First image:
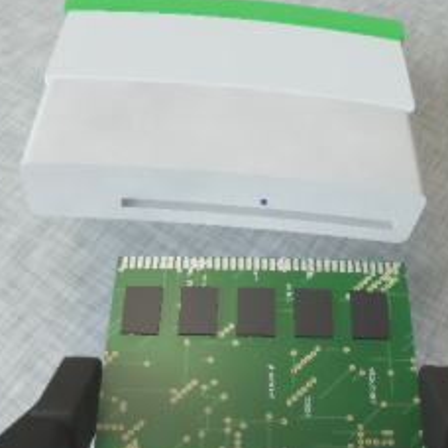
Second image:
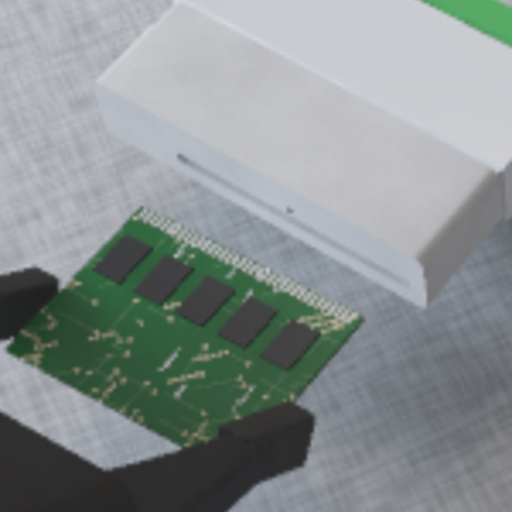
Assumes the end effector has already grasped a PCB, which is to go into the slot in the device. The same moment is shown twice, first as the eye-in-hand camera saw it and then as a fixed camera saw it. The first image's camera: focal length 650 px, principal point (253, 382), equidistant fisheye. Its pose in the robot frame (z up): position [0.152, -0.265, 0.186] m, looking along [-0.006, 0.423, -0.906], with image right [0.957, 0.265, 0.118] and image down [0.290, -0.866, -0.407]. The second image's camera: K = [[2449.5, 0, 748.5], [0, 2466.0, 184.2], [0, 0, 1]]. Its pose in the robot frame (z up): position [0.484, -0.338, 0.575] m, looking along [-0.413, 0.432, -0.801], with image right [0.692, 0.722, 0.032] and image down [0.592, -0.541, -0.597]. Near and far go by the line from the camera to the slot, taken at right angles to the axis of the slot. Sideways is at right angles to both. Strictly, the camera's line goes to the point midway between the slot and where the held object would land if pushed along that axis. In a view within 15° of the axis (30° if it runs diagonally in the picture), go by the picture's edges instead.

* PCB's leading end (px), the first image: (261, 258)
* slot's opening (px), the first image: (261, 212)
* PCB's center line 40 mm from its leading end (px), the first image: (260, 402)
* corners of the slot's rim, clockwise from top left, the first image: (120, 197), (397, 222), (393, 230), (121, 206)
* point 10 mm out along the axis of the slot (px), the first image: (260, 241)
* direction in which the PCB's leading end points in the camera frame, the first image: [0.02, -0.91, 0.41]
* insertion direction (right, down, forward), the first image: [0.02, -0.91, 0.41]
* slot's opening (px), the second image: (292, 220)
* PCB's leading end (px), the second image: (251, 261)
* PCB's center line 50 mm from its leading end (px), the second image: (124, 400)
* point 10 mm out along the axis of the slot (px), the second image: (268, 246)
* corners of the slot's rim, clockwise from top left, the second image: (176, 152), (409, 282), (410, 290), (179, 161)
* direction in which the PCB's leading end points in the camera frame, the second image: [0.52, -0.67, 0.52]
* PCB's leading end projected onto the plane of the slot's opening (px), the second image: (291, 217)
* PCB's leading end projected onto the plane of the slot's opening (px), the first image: (262, 208)

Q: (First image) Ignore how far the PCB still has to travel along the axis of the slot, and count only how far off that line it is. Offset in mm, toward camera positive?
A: 1.6 mm

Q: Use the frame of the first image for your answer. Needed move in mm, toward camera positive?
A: -1.6 mm

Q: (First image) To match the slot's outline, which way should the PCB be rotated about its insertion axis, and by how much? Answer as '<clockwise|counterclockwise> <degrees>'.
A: clockwise 6

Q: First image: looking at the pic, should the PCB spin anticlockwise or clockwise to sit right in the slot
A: clockwise
